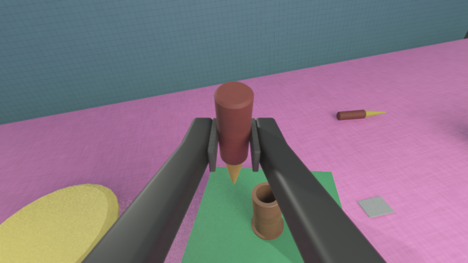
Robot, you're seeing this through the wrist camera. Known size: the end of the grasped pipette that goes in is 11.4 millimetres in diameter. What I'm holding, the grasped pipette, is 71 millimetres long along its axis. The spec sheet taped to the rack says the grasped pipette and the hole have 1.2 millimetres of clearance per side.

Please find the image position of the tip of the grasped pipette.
(233, 181)

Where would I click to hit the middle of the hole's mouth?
(267, 193)

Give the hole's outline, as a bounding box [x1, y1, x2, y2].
[255, 184, 278, 203]

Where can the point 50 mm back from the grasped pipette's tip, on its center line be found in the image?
(233, 131)

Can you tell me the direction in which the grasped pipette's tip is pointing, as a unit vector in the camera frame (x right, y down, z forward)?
[0.00, 0.62, 0.79]

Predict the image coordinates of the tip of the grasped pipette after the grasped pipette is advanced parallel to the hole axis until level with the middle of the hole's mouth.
(235, 192)

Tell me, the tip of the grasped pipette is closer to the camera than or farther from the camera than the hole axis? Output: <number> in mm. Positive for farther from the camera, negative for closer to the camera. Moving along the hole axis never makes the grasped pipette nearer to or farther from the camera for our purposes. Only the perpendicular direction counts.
2.3

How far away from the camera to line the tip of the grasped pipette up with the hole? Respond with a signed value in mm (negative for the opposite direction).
-2.3

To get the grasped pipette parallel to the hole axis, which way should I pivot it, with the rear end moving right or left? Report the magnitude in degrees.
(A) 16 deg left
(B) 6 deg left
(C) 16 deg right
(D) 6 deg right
B

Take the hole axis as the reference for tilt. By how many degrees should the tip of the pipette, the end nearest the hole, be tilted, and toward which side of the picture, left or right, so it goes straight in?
6° to the right

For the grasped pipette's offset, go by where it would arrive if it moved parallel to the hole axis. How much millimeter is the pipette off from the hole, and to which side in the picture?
19.8 mm to the left

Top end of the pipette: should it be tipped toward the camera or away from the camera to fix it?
away
